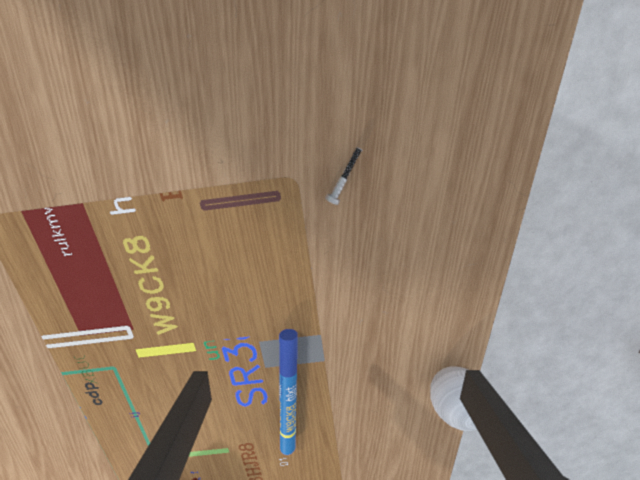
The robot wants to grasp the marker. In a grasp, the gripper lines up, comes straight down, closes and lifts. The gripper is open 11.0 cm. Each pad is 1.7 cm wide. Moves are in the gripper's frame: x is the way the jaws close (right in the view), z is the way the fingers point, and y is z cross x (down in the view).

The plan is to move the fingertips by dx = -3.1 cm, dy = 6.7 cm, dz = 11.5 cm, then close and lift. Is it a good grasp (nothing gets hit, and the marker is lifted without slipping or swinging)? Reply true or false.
true

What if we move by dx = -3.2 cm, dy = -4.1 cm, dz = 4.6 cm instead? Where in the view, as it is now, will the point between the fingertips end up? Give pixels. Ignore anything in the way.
(273, 257)

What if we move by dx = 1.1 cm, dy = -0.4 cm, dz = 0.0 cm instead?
(362, 377)

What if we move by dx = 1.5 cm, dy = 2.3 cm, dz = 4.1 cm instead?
(356, 358)

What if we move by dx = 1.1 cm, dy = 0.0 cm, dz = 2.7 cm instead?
(353, 343)
